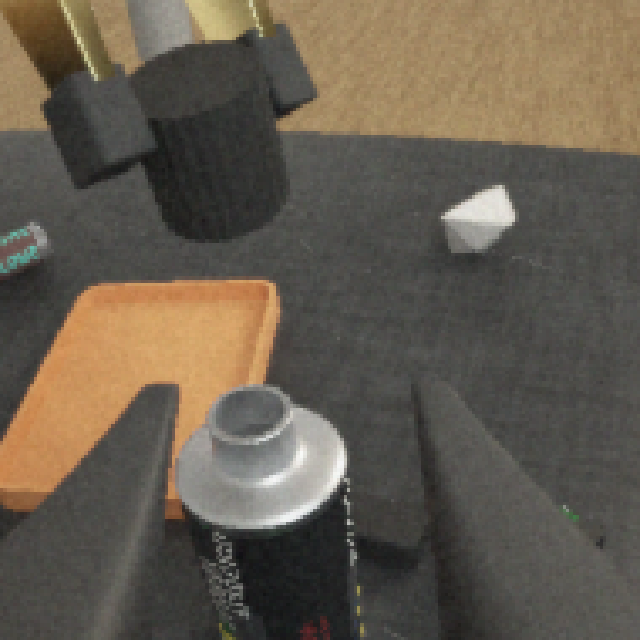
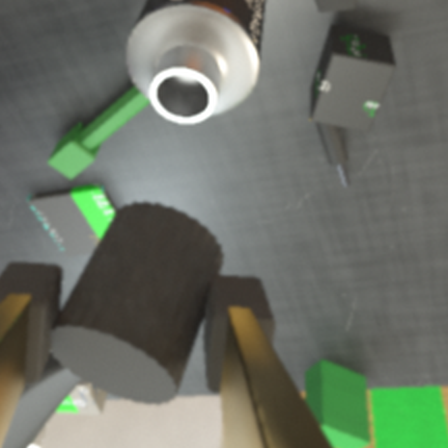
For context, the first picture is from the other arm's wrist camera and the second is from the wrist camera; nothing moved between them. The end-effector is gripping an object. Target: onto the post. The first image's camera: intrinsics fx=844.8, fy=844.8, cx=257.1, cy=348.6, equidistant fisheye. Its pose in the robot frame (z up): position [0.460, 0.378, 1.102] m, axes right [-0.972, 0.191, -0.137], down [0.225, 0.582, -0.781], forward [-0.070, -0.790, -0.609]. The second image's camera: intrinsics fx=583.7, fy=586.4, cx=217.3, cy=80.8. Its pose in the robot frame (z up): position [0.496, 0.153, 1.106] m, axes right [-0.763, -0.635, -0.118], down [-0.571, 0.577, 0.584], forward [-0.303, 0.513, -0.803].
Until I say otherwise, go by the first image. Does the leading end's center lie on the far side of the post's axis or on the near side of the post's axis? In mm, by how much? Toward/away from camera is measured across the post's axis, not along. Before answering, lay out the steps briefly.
The first image: leading end at (225, 197), post at (248, 411)
The second image: leading end at (167, 241), post at (182, 96)
Let g be the gap along the axis, d the offset away from the first image's camera, and s the offset to the right in the first image
s ≈ 3.2 mm
In the first image it looks 39.1 mm out along the axis: 0.75 g + 0.66 d - 0.01 s = 39.1
In the second image it looks 29.1 mm out along the axis: 0.63 g - 0.68 d + 0.39 s = 29.1
Solving: g = 48.6 mm, d = 4.1 mm
So: Far side, 4.1 mm
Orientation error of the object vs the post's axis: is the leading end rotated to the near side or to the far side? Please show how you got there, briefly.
If it were straight, the object would be seen about 63° from end-on
It's seen about 53° from end-on
Its tail end leans 63 - 53 = 10° to the near side, so its leading end points to the far side
So: Far side
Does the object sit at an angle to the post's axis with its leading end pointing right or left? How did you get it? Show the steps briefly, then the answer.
Leading end at (225, 197)
20 mm back along its center line: (198, 107)
If it were straight, that would be at (207, 96)
The difference has a component of 10.9 px left
At about 5.88 px/mm, that's 10.9 / 5.88 = 1.9 mm
Its tail end leans asin(1.9 / 20) = 5° that way, so its leading end points right
So: Right
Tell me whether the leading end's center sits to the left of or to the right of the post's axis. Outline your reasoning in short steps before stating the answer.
Leading end at (225, 197), post at (248, 411)
Gap along the axis ≈ 48.8 mm
Pushed straight on, it lands at (261, 397)
Its miss has a component of 14.7 px right
Scale that way ≈ 4.66 px/mm
Offset = 14.7 / 4.66 = 3.2 mm
So: Right
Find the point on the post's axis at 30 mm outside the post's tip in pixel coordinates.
(226, 296)
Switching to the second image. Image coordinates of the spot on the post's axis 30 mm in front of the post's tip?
(161, 175)
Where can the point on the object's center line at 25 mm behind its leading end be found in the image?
(113, 360)
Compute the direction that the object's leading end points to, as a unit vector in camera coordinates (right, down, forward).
[0.31, -0.61, 0.73]
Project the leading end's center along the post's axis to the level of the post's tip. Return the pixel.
(201, 96)
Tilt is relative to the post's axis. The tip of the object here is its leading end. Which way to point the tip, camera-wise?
Away from the camera.
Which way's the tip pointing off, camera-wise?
Toward the camera.
